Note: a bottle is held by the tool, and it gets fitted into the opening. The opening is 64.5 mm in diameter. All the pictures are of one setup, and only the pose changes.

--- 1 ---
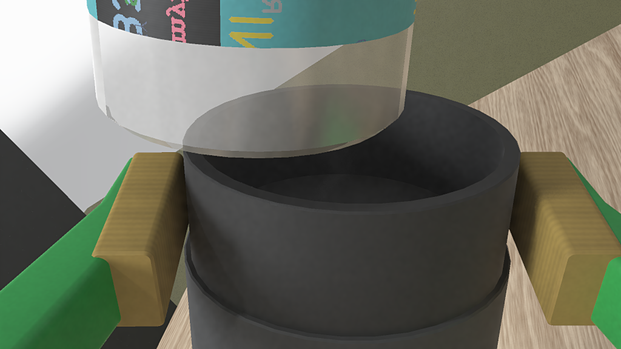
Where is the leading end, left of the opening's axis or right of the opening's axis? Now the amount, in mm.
19.4 mm left
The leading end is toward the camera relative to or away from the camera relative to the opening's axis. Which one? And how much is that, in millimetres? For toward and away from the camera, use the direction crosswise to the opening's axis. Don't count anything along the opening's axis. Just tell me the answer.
12.4 mm toward

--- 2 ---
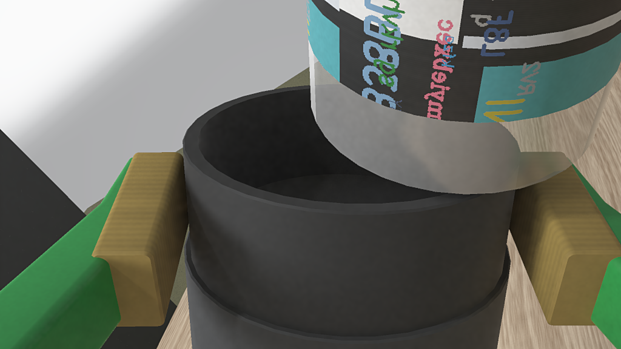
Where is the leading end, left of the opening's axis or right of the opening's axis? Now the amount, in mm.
20.2 mm right
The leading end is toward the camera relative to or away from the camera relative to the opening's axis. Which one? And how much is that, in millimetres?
0.6 mm toward

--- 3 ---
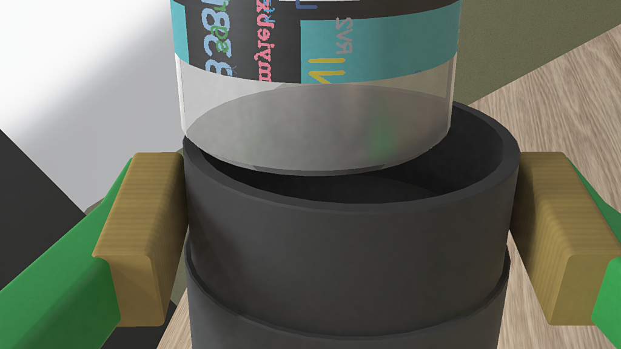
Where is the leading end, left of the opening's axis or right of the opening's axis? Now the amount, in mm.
7.4 mm left
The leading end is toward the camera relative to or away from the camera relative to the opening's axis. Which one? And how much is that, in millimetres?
1.1 mm away

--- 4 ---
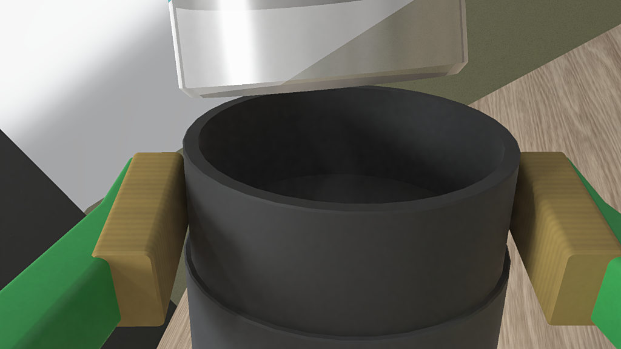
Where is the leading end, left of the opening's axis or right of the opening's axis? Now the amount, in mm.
5.7 mm left
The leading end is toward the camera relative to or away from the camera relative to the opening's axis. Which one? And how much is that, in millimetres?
4.9 mm toward

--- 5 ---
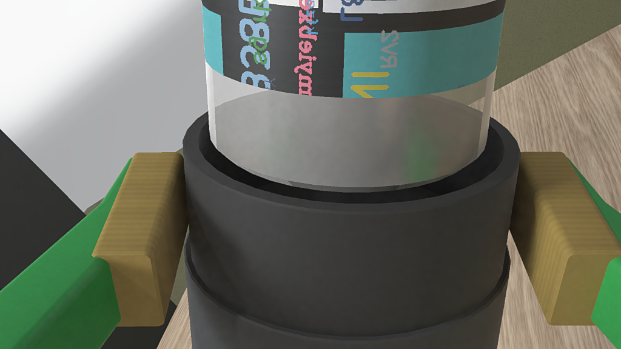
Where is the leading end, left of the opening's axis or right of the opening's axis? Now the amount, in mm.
0.7 mm left
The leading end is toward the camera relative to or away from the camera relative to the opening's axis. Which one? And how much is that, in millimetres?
3.3 mm toward

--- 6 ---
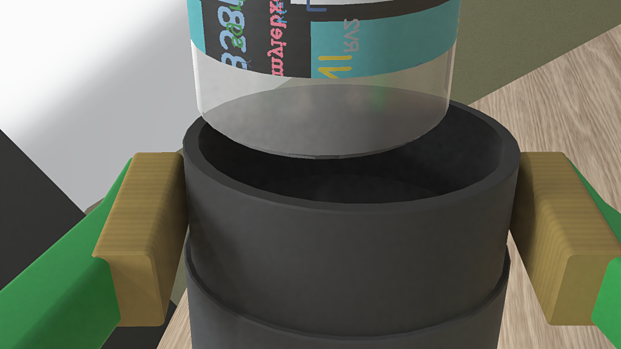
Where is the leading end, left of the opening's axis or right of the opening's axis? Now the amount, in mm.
6.3 mm left
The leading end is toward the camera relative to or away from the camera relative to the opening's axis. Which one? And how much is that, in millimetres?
12.0 mm away

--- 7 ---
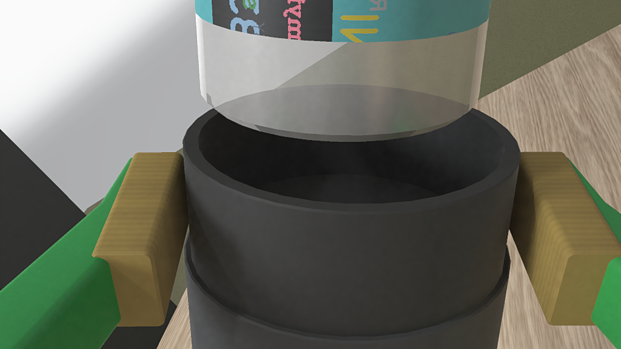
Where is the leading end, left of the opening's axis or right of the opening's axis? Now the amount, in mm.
2.7 mm left
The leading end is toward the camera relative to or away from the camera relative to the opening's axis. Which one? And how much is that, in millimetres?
0.3 mm toward
